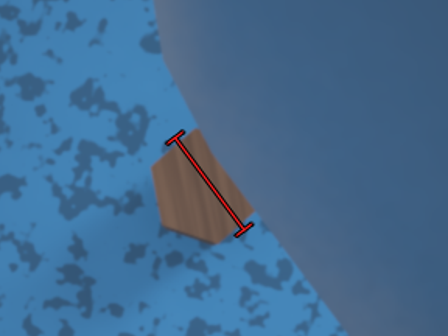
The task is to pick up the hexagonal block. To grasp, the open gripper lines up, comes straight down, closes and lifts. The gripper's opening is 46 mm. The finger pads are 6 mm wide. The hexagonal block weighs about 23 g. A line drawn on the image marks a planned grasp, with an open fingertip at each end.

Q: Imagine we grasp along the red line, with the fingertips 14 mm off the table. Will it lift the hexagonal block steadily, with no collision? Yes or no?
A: Yes
